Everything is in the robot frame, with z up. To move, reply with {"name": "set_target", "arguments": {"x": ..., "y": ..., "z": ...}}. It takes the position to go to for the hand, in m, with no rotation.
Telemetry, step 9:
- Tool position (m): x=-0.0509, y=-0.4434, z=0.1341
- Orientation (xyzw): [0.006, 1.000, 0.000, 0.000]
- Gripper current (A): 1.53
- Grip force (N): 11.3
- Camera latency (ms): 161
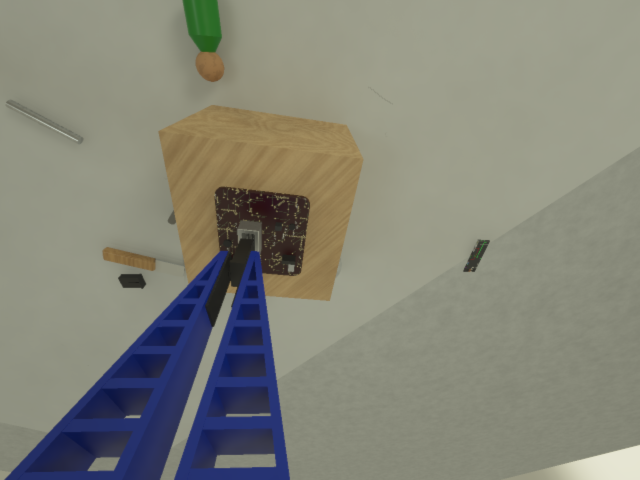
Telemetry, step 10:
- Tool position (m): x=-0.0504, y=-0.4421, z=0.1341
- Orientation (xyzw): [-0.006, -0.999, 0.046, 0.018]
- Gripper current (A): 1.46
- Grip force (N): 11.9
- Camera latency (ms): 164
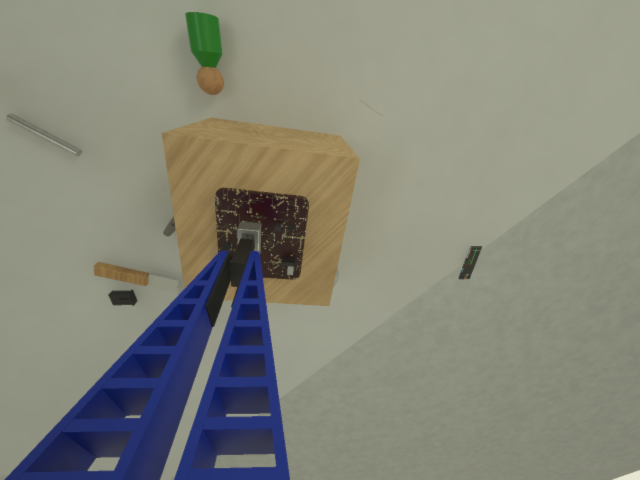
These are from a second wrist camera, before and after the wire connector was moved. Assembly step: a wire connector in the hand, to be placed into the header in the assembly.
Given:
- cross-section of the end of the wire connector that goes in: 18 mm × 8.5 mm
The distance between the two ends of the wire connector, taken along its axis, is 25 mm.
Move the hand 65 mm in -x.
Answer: {"name": "set_target", "arguments": {"x": -0.1154, "y": -0.4421, "z": 0.1341}}
